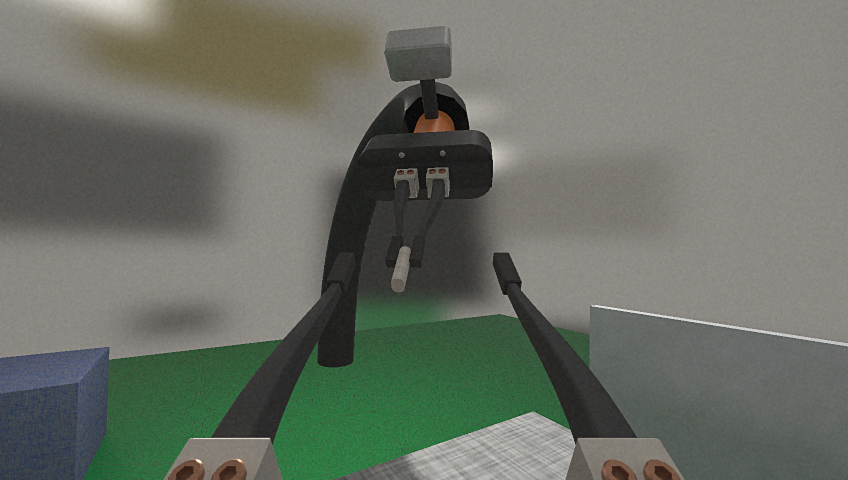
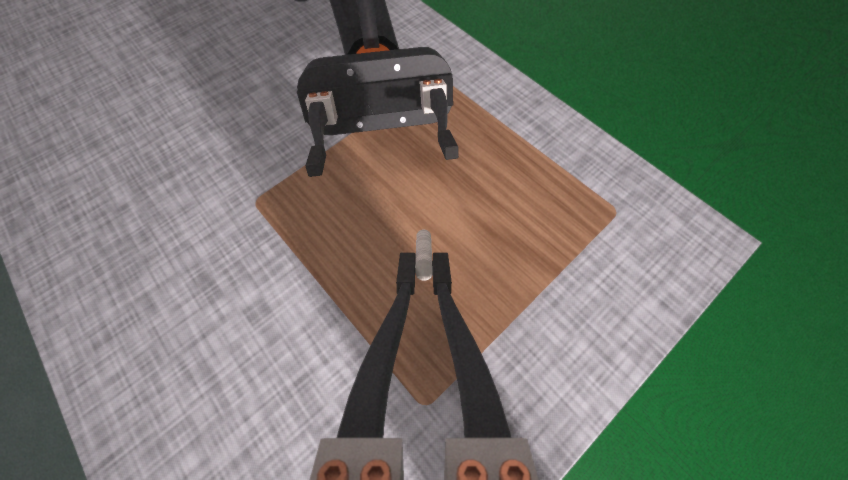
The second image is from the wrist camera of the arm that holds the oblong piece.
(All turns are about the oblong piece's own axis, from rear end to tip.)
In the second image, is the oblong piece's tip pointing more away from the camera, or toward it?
Away

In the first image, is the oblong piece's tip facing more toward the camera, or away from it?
Toward
